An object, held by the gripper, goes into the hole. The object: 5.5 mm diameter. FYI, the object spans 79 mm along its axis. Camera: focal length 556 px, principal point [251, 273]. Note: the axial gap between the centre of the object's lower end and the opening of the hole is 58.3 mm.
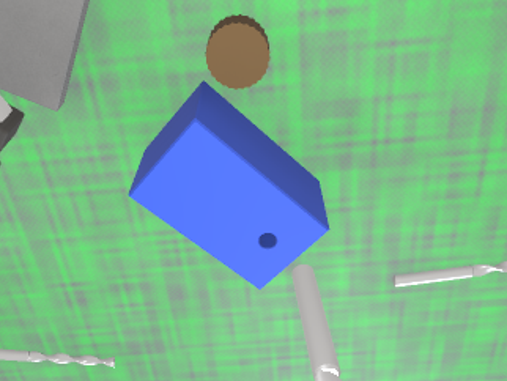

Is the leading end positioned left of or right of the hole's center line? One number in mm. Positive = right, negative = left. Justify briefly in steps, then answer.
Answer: Leading end at [302, 272], hole at [267, 241]
Gap along the axis ≈ 58.3 mm
Pushed straight in, it lands at [289, 169]
Its miss has a component of 27.3 px right
Scale that way ≈ 2.86 px/mm
Offset = 27.3 / 2.86 = 9.5 mm
Answer: 9.5
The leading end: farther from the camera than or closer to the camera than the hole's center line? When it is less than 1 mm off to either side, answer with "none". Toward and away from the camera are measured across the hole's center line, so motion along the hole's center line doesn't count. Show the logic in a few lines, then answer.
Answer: Leading end at [302, 272], hole at [267, 241]
Gap along the axis ≈ 58.3 mm
Pushed straight in, it lands at [289, 169]
Its miss has a component of 69.5 px closer to the camera
Scale that way ≈ 2.5 px/mm
Offset = 69.5 / 2.5 = 27.8 mm
Answer: closer
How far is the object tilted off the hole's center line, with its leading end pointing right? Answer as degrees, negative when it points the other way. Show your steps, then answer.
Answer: Leading end at [302, 272]
30 mm back along its center line: [322, 355]
If it were straight, that would be at [313, 357]
The difference has a component of 9.5 px right
At about 4.87 px/mm, that's 9.5 / 4.87 = 2.0 mm
Its tail end leans asin(2.0 / 30) = 4° that way, so its leading end points left
Answer: -4
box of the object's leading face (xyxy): [293, 264, 311, 279]
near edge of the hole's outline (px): [267, 233]
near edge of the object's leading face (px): [302, 264]
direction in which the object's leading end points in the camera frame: [-0.06, -0.58, 0.81]
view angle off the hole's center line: 33 deg
